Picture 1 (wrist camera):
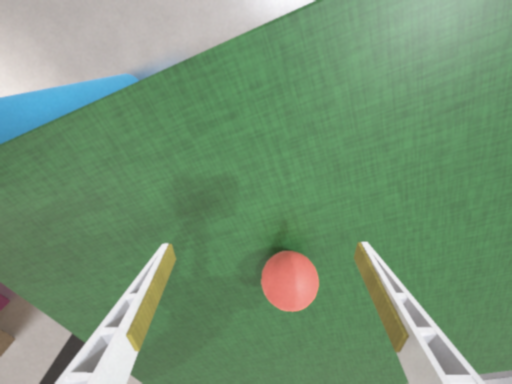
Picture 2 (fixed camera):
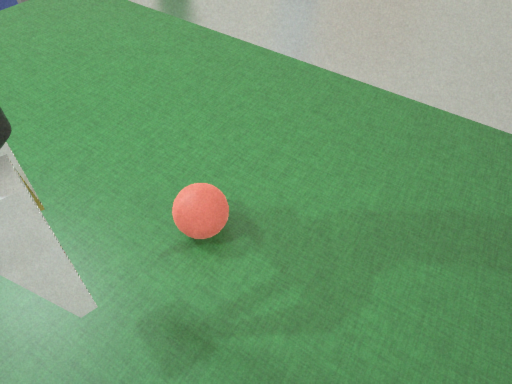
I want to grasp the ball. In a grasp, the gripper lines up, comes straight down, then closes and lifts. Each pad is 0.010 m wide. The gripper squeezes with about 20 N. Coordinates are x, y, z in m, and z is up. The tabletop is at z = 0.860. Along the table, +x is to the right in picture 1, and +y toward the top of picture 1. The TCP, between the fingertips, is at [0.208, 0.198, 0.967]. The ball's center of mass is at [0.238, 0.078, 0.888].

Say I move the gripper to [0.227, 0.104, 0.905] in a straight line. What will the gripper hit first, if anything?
Nothing
